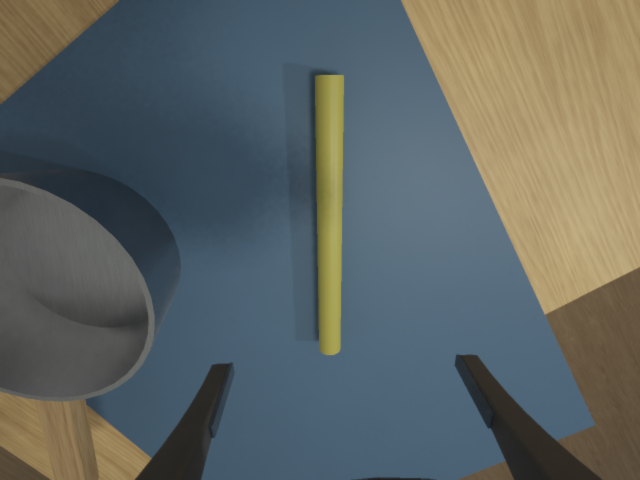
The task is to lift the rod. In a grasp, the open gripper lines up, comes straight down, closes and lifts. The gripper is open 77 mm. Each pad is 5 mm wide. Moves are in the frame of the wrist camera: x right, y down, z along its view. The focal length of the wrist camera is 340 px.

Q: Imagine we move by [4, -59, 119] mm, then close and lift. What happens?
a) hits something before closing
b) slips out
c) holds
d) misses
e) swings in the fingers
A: c

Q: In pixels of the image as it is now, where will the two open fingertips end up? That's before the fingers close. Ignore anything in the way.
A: [282, 219] and [392, 215]
